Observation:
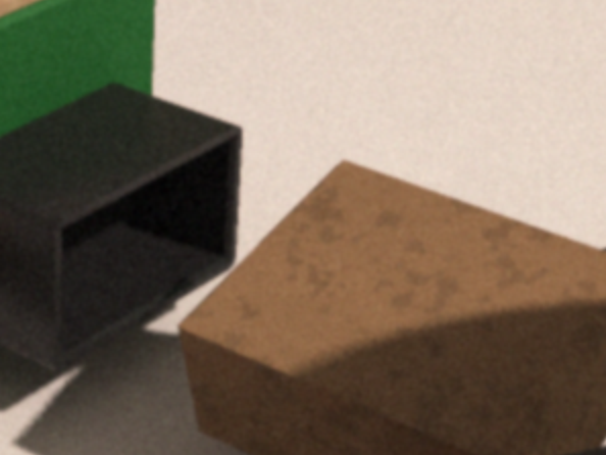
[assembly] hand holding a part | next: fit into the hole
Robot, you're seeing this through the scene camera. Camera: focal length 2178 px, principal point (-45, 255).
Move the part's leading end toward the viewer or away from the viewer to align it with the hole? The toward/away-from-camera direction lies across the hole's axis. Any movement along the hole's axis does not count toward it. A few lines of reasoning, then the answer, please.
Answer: Leading end at (266, 292), hole at (151, 245)
Gap along the axis ≈ 20.8 mm
Pushed straight in, it lands at (142, 241)
Its miss has a component of 9.9 px toward the viewer
Scale that way ≈ 3.97 px/mm
Offset = 9.9 / 3.97 = 2.5 mm
So: Away
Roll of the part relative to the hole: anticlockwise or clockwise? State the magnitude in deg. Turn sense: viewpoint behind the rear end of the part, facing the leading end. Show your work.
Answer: Across its leading end, its midline runs from (187, 373) to (341, 215)
Matched to the hole, that would run from (184, 342) to (341, 245)
So it's rolled about 16° anticlockwise
So: 16° anticlockwise
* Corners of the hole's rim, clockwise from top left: (65, 231), (234, 140), (228, 259), (63, 356)
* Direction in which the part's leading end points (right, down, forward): [-0.73, -0.32, 0.61]
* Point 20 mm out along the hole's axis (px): (269, 293)
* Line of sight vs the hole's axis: 57°
